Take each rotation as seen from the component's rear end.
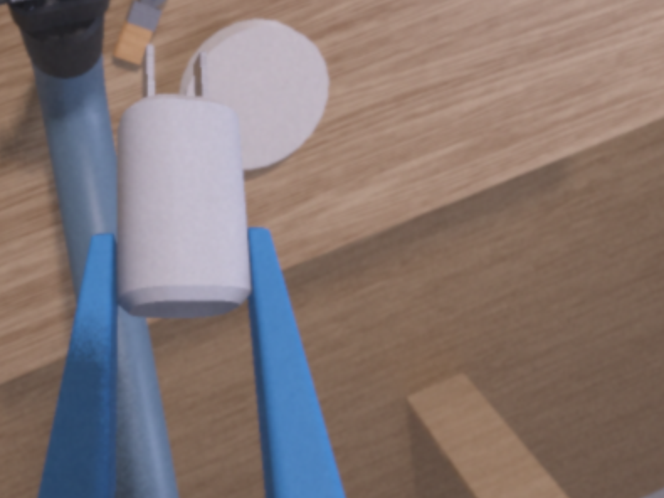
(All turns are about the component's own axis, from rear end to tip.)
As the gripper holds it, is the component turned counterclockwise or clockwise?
clockwise

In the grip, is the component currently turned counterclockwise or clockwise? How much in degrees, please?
15° clockwise
